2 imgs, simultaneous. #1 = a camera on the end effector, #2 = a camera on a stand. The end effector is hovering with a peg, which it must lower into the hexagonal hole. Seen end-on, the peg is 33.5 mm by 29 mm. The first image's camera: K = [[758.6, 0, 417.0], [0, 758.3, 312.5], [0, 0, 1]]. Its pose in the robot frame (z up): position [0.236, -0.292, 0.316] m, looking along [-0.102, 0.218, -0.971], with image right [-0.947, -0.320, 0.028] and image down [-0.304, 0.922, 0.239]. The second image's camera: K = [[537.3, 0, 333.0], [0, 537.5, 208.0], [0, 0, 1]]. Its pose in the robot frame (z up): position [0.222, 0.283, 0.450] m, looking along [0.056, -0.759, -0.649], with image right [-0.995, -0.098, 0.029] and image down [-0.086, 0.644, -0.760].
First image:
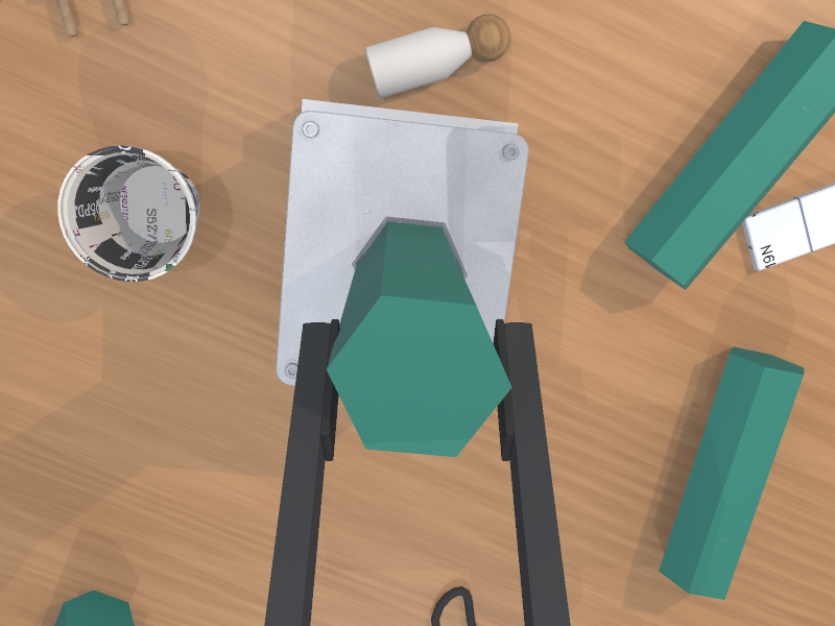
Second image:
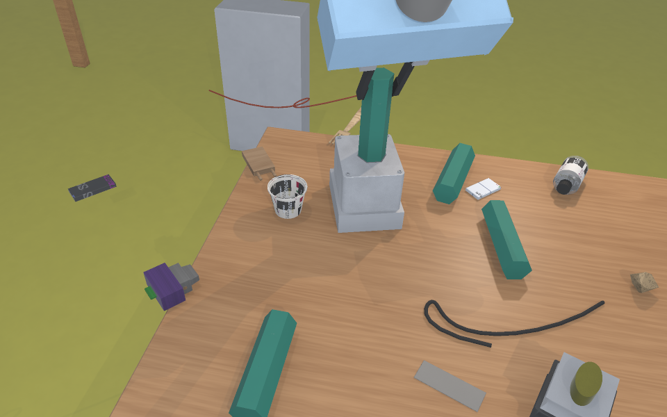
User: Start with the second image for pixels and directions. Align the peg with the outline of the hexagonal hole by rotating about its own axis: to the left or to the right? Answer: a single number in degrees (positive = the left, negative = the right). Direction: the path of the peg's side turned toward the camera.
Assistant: 0
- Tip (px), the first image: (409, 270)
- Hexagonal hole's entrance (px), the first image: (409, 269)
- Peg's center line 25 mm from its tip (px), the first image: (411, 286)
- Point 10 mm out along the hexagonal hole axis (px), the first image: (410, 275)
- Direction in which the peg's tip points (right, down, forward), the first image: [-0.03, -0.24, 0.97]
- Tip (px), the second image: (371, 154)
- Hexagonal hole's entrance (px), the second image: (371, 154)
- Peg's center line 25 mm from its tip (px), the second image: (373, 137)
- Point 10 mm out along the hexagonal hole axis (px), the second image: (372, 147)
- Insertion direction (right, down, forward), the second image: [-0.03, 0.76, 0.65]
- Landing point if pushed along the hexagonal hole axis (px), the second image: (371, 154)
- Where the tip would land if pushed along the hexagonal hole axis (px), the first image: (409, 270)
